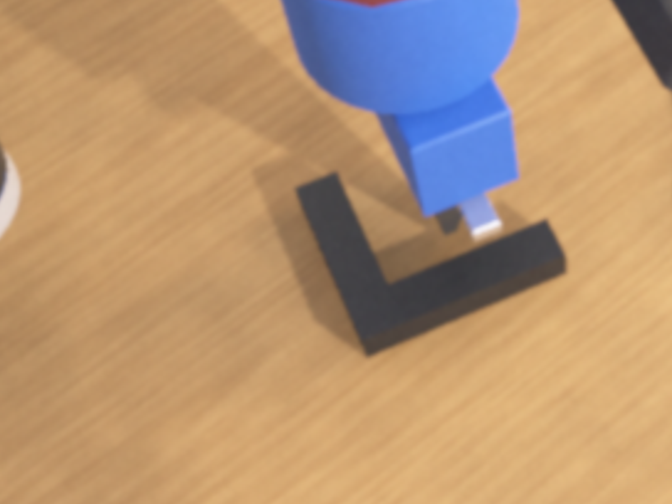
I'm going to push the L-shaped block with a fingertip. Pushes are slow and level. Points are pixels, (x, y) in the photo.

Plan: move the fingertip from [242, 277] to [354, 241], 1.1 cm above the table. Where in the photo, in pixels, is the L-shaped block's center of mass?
[411, 270]

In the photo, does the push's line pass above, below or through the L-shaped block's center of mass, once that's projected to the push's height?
Above it

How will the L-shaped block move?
It slides, and turns clockwise by about 10° (seen from above).
